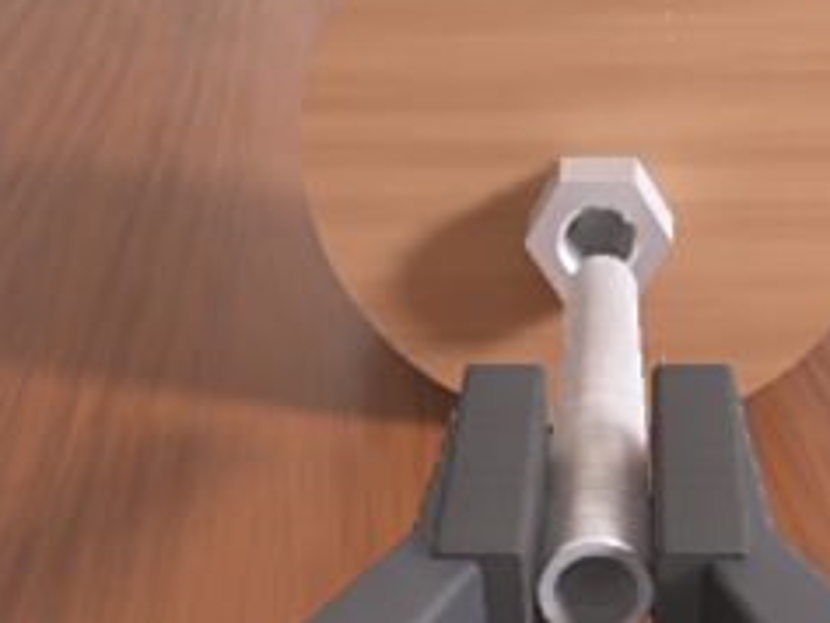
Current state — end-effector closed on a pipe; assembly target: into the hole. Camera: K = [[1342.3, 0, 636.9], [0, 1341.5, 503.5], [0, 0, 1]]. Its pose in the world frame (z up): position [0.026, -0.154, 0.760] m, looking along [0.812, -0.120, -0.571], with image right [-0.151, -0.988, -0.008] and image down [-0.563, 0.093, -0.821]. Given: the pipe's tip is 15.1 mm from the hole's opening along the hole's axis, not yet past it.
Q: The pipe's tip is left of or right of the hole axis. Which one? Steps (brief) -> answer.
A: Tip at [601, 288], hole at [598, 243]
Gap along the axis ≈ 15.1 mm
Pushed straight in, it lands at [604, 244]
Its miss has a component of 5.4 px right
Scale that way ≈ 6.67 px/mm
Offset = 5.4 / 6.67 = 0.8 mm
Answer: right
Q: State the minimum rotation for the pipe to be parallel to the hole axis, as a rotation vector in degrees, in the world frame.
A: [-2, -11, -1]
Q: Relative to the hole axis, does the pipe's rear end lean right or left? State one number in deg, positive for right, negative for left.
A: 0
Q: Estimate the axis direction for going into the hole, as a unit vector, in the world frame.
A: [0.99, -0.15, 0.00]
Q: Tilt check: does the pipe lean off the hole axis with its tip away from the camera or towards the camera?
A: away
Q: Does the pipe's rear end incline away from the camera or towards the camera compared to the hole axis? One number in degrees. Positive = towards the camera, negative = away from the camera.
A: 11
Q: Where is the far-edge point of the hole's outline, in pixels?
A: [596, 276]
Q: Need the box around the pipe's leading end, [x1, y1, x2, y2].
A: [568, 255, 635, 321]
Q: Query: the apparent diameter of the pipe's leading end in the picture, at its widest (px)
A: 67 px
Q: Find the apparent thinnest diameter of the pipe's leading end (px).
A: 65 px
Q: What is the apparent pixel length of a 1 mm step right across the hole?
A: 6.7
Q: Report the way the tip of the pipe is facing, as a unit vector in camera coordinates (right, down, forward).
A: [-0.02, -0.41, 0.91]
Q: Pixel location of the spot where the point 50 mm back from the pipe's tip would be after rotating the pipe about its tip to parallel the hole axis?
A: [591, 487]
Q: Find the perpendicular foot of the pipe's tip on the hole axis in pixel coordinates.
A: [596, 287]
